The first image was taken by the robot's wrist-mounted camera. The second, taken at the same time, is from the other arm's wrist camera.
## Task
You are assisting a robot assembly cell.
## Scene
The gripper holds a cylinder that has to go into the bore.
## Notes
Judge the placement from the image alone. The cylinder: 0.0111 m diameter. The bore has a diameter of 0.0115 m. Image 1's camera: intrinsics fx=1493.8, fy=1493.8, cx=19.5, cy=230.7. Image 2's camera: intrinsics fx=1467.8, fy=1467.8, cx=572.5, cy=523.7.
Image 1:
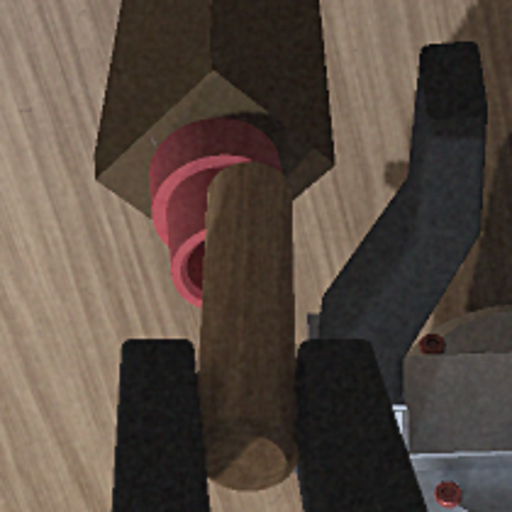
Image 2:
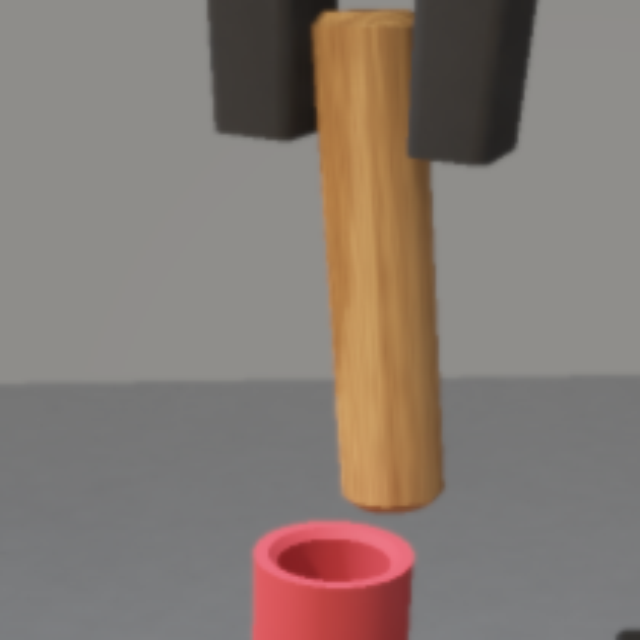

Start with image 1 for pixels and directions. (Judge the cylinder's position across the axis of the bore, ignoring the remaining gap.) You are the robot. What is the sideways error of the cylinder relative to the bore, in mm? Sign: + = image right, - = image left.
+4 mm

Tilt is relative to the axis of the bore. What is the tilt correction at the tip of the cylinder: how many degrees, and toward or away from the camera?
2° toward the camera

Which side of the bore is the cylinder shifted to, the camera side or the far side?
The camera side, 14 mm.

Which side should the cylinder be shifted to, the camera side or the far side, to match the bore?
The far side, 14 mm.

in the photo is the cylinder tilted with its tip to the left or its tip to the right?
right

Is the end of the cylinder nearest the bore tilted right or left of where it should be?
right
